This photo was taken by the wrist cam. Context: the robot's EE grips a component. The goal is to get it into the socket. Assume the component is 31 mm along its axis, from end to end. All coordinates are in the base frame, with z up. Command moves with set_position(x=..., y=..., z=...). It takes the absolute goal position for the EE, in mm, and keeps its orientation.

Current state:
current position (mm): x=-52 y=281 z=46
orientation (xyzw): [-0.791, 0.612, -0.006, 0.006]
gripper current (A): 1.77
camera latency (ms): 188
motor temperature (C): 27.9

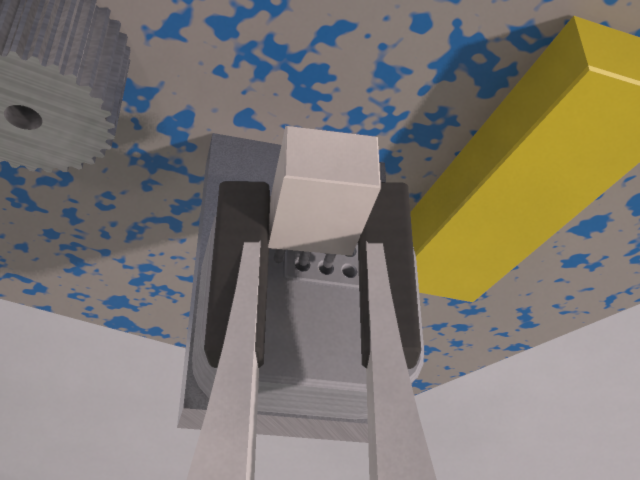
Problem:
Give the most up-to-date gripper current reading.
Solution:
1.77 A
